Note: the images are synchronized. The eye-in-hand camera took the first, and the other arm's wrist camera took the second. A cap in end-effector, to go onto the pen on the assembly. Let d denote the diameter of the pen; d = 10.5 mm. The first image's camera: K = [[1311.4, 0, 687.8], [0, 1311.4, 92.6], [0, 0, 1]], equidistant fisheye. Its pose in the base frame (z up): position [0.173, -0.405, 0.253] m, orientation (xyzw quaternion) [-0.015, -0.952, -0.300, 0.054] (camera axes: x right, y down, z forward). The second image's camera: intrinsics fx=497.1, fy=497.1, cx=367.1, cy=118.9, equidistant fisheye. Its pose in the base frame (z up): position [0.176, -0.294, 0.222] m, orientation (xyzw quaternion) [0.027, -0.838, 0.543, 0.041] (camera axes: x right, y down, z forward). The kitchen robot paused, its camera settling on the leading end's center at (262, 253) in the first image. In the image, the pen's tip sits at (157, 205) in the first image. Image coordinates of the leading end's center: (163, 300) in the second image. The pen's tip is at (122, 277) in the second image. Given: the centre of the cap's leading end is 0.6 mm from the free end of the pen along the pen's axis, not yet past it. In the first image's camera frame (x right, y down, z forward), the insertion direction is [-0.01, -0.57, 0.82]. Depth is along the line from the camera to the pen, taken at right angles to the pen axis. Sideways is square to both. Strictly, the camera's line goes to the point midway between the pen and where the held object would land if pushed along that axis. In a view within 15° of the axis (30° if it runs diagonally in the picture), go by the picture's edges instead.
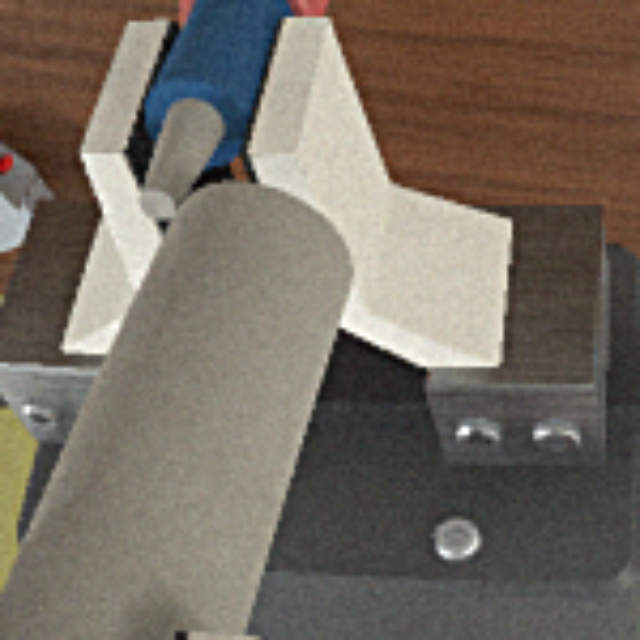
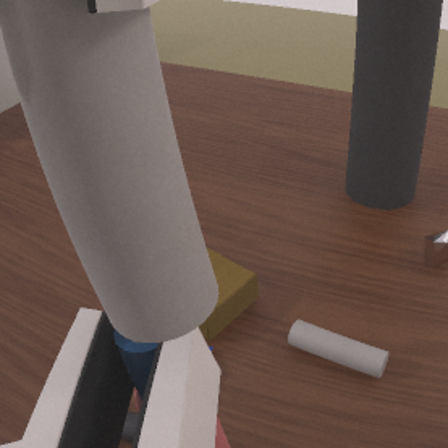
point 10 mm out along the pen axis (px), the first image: (118, 290)
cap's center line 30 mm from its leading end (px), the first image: (141, 565)
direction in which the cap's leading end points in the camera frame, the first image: [0.04, -0.59, 0.81]
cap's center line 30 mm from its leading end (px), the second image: (90, 82)
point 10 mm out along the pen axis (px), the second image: (102, 219)
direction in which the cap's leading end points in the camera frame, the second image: [0.06, 0.90, 0.42]
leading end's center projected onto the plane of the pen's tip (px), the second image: (164, 304)
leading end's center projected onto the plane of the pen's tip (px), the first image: (263, 248)
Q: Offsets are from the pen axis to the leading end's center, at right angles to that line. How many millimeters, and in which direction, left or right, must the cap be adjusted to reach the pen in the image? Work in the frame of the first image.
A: 9.3 mm, left
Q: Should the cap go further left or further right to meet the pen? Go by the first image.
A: left
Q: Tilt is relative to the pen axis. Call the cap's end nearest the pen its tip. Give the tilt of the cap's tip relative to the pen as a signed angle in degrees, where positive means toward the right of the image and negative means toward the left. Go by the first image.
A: +2°
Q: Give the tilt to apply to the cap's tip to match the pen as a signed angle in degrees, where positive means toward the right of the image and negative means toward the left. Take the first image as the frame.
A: -2°
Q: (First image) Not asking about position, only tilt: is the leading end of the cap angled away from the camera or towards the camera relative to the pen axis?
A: towards
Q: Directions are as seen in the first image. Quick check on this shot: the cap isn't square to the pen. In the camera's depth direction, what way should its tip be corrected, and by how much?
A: Away from the camera, 3°
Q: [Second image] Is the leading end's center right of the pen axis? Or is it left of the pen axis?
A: right
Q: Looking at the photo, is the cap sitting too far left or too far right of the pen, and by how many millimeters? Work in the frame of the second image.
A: Too far right, 4.4 mm
